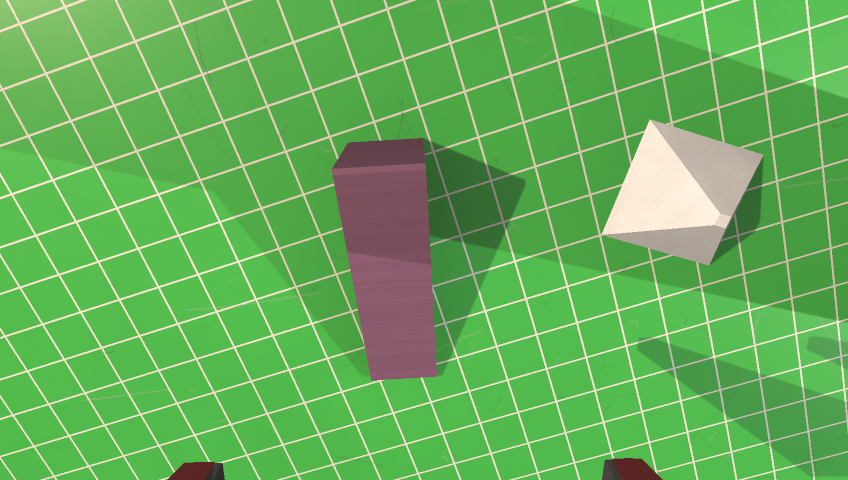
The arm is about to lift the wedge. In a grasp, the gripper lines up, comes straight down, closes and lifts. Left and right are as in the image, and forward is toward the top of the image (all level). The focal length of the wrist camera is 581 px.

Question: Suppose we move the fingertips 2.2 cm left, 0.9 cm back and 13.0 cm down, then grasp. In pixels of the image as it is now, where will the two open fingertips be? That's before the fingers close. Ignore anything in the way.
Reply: [275, 247] and [437, 247]

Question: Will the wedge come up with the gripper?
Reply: Yes
